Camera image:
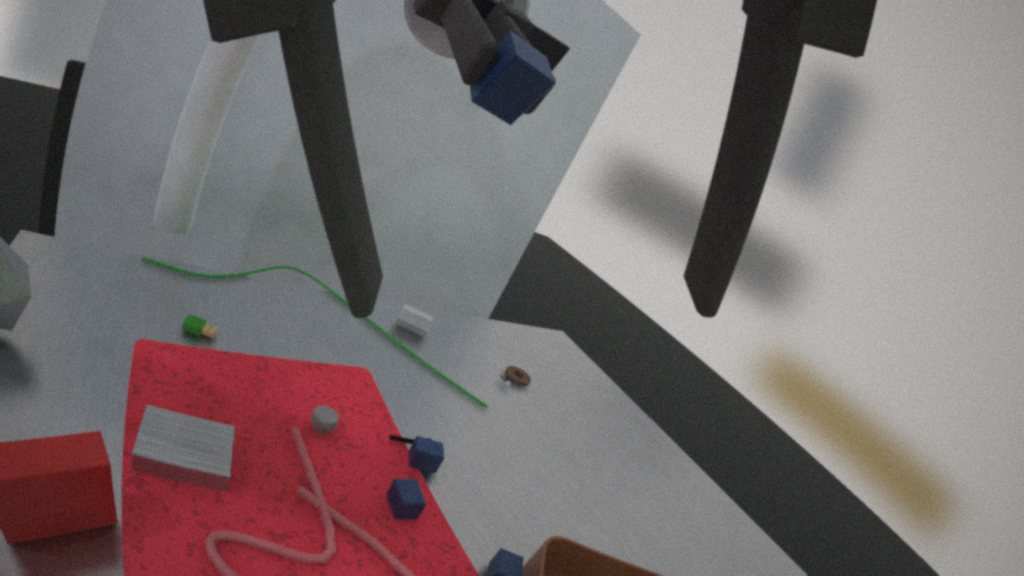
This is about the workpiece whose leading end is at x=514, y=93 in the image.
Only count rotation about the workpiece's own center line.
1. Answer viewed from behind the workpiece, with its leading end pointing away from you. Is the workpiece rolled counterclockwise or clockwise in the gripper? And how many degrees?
Counterclockwise, 5°

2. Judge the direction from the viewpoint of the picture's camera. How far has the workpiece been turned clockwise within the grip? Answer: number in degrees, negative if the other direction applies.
5

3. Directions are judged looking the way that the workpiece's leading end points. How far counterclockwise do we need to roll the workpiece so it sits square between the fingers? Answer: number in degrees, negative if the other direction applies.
-5
